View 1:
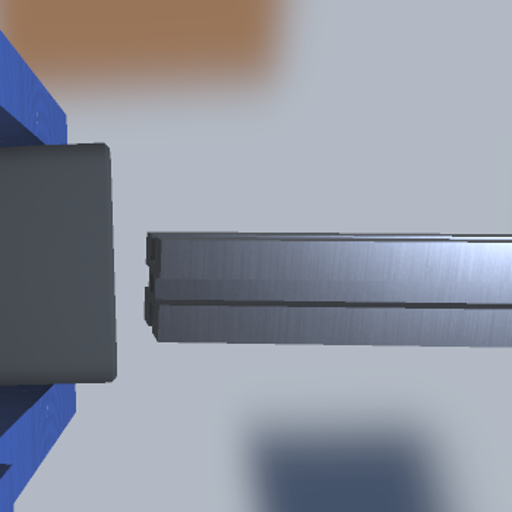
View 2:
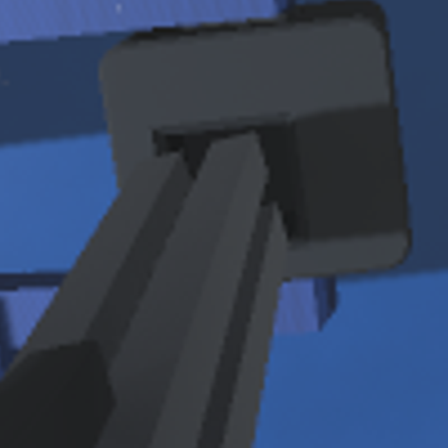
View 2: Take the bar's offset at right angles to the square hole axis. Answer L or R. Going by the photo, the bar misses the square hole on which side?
L
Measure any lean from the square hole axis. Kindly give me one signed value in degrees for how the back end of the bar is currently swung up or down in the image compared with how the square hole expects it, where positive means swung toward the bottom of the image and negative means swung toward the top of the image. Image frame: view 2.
+2°
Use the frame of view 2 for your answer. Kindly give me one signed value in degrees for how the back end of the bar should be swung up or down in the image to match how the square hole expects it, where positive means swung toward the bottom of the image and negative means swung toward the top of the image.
-2°
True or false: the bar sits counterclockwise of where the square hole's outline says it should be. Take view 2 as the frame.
True.
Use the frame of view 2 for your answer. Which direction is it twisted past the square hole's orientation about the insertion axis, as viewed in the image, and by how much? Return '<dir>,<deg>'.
counterclockwise,8
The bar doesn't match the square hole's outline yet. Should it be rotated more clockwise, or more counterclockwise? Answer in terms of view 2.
It should be rotated more clockwise.
